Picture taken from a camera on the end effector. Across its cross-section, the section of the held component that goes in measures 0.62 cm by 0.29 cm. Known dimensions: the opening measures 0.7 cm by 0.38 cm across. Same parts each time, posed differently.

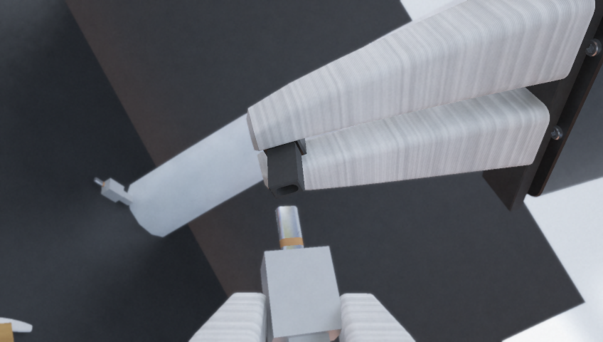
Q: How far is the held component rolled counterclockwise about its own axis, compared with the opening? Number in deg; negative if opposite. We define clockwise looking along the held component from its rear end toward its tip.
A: -28
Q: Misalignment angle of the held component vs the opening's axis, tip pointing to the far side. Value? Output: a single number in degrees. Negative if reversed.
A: -7
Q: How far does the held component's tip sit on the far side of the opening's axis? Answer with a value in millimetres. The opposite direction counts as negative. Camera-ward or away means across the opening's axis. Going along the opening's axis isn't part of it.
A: -1.6
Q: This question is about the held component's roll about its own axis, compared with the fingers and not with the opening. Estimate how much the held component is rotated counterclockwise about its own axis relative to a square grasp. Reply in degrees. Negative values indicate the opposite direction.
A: -10
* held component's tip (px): x=286, y=208
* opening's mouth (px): x=286, y=190
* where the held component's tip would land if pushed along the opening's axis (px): x=284, y=186

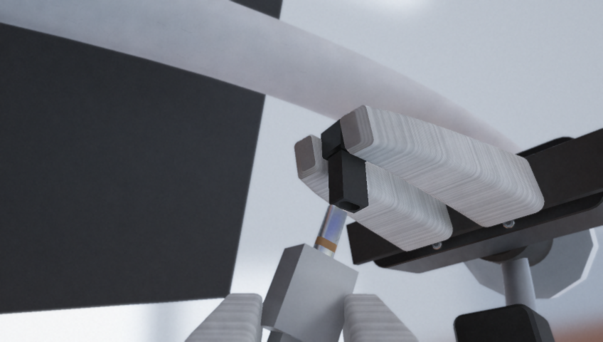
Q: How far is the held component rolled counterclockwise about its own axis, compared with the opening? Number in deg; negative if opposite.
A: 7
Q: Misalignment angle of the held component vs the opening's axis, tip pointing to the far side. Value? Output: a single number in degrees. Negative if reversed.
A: -2
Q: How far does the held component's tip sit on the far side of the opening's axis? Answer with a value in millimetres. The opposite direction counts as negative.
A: -3.0
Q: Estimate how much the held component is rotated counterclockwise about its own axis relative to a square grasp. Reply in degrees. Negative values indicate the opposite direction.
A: -29
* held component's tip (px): x=338, y=209
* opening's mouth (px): x=349, y=206
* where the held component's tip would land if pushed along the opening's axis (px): x=337, y=201

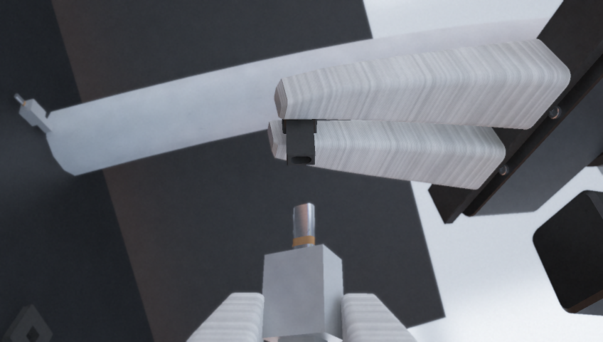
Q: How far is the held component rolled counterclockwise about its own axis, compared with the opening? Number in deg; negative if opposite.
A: 27
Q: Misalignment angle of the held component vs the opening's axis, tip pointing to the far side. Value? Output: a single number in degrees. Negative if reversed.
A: -5
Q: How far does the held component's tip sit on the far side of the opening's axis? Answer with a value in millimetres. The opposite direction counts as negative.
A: -7.6
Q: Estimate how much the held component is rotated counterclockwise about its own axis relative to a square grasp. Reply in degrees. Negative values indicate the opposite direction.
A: 27
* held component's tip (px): x=303, y=206
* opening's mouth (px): x=300, y=160
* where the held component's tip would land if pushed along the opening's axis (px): x=301, y=144

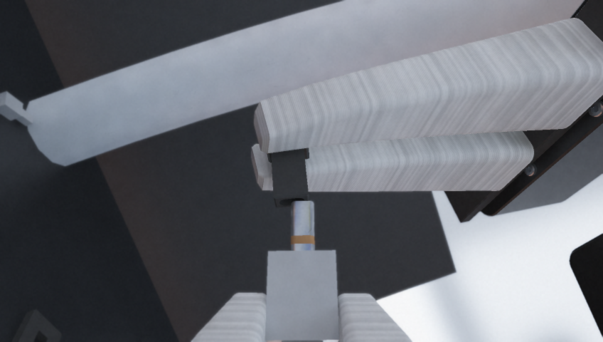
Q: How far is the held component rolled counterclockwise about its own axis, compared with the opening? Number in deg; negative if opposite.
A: -1
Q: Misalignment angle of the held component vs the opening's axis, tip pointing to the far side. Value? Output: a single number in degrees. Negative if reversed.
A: -6
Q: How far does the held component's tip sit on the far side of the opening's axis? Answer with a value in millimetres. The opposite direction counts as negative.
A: 0.2
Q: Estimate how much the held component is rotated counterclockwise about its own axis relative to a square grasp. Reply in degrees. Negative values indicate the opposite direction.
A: 2
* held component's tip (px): x=302, y=202
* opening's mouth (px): x=291, y=201
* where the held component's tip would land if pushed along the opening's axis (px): x=302, y=201

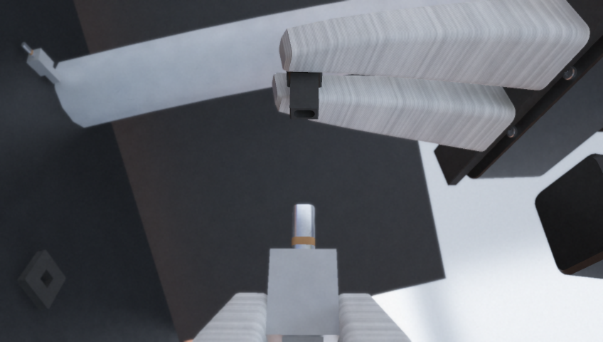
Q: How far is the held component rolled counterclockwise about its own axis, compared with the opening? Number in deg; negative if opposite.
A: 0
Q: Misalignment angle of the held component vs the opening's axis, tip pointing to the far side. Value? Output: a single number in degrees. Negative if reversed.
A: 0
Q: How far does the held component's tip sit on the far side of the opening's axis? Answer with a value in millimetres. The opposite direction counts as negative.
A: 0.0
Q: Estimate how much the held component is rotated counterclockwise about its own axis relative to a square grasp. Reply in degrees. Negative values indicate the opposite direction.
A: 0
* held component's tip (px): x=303, y=206
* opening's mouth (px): x=304, y=113
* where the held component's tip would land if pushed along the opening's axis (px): x=304, y=113

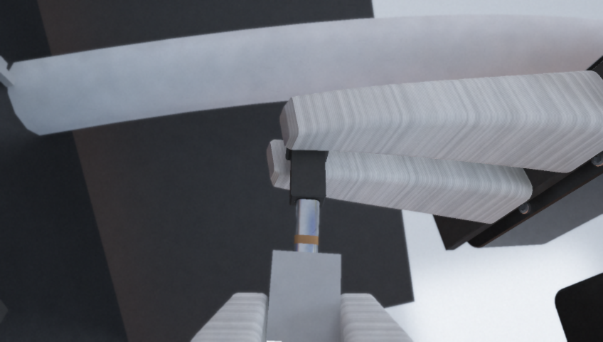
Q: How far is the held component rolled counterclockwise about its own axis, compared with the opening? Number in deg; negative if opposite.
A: 2
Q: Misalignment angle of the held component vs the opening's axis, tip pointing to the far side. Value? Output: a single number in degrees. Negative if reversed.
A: -11
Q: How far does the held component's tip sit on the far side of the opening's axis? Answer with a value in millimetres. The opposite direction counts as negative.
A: -1.2
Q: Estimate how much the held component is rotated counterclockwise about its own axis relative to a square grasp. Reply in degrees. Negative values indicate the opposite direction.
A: -3
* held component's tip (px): x=308, y=201
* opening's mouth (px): x=307, y=201
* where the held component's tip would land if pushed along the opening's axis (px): x=308, y=199

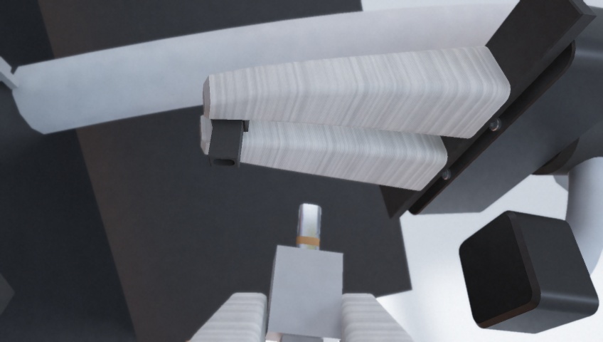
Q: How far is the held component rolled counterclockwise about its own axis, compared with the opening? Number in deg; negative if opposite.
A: -6
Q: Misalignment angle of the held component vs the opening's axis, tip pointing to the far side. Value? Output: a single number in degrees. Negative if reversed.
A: -1
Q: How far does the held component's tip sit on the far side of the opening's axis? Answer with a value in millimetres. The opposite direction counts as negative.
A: -10.6
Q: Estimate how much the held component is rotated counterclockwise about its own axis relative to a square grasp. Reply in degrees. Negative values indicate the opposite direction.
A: -8
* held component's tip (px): x=310, y=206
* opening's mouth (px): x=223, y=162
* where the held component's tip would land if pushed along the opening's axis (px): x=310, y=149

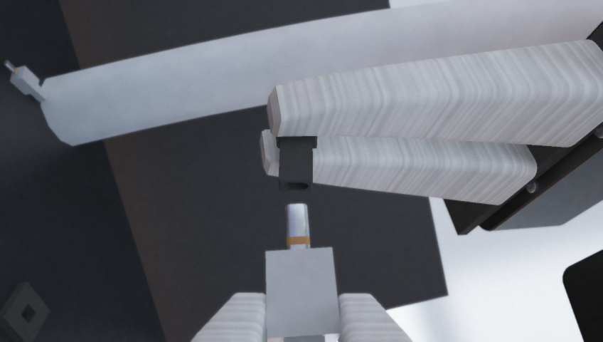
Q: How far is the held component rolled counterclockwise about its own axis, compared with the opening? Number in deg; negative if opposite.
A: 0
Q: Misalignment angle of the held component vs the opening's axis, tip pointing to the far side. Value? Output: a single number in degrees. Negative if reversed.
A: -1
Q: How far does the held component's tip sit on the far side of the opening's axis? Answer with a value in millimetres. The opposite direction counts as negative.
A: 3.1
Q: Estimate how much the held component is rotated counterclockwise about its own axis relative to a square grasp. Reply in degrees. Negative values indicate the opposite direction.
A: 0
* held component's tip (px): x=296, y=206
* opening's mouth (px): x=295, y=186
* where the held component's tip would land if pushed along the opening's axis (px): x=296, y=191
